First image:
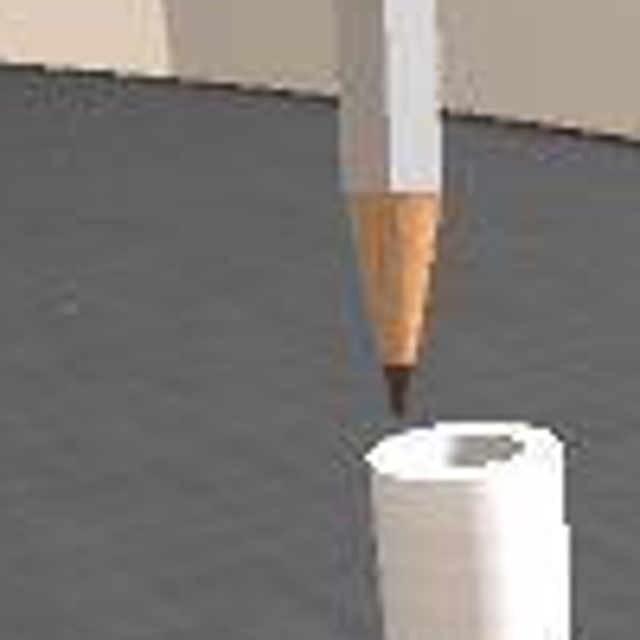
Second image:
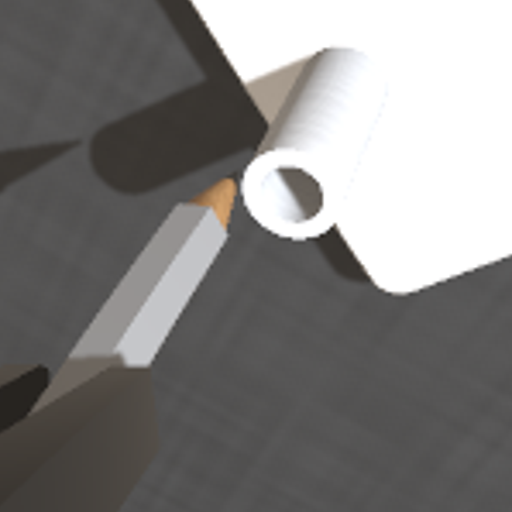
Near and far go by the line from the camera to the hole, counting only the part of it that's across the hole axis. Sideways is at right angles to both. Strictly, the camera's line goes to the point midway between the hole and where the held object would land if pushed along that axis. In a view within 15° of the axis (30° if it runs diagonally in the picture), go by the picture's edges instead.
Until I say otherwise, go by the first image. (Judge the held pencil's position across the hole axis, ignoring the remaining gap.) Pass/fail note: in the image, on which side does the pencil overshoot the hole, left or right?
Left
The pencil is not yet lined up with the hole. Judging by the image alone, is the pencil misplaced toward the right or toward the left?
Toward the left
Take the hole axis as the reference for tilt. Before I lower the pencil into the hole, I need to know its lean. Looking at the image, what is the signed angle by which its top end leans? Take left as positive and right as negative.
-4°
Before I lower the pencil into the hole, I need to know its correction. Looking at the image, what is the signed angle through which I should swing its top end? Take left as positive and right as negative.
4°
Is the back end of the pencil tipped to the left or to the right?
right
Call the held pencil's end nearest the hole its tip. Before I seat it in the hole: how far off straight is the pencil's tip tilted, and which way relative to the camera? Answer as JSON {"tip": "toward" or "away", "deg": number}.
{"tip": "toward", "deg": 6}
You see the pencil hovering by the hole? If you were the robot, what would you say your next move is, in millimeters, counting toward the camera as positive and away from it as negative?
+7.4 mm
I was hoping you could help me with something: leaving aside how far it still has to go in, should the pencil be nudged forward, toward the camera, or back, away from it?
forward
